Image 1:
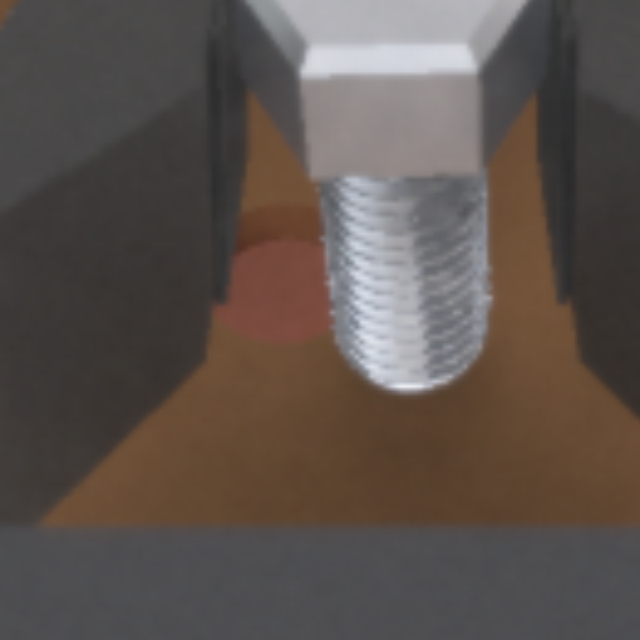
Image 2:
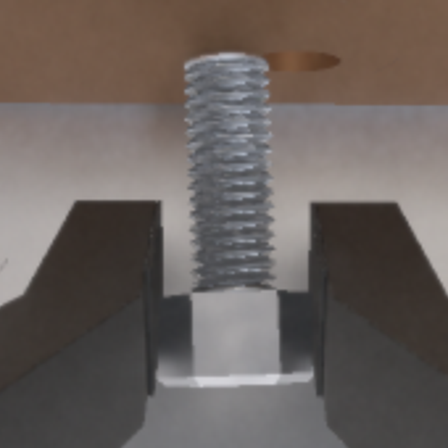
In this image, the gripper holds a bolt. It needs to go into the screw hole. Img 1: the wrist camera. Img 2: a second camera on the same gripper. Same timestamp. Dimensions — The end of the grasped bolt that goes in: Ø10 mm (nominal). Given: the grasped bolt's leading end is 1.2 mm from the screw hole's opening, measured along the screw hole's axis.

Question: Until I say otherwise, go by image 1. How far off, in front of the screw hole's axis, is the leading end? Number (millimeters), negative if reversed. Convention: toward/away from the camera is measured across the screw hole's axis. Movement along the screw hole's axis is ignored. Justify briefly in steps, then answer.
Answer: Image 1: leading end at (411,324), screw hole at (283,271)
Image 2: leading end at (226,62), screw hole at (296,61)
Let g be the gap along the axis, d the offset away from image 1's camera, and s the offset to the right in image 1
s ≈ 8.1 mm
In image 1 it looks -3.8 mm out along the axis: 0.55 g + 0.83 d - 0.04 s = -3.8
In image 2 it looks 0.0 mm out along the axis: 0.97 g + 0.23 d = 0.0
Solving: g = 1.2 mm, d = -5.0 mm
So: 5.0
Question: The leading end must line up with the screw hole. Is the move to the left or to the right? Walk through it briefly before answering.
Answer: Leading end at (411,324), screw hole at (283,271)
Gap along the axis ≈ 1.2 mm
Pushed straight in, it lands at (411,334)
Its miss has a component of 127.0 px to the right
Scale that way ≈ 15.61 px/mm
Offset = 127.0 / 15.61 = 8.1 mm
So: left
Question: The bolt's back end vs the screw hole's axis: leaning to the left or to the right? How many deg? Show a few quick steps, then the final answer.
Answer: Leading end at (411,324)
30 mm back along its center line: (393,20)
If it were straight, that would be at (415,20)
The difference has a component of 22.0 px to the left
At about 18.44 px/mm, that's 22.0 / 18.44 = 1.2 mm
Its back end leans asin(1.2 / 30) = 2° that way, so its leading end points to the right
So: left, 2 degrees
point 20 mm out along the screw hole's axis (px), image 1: (272,80)
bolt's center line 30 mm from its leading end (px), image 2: (235,325)
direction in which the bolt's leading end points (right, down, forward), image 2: [-0.04, -0.99, 0.16]
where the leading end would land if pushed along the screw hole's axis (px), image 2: (226,51)
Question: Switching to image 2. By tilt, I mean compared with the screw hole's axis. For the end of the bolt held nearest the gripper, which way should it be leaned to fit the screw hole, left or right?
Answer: left
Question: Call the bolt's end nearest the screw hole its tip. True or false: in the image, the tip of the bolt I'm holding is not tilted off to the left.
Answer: False
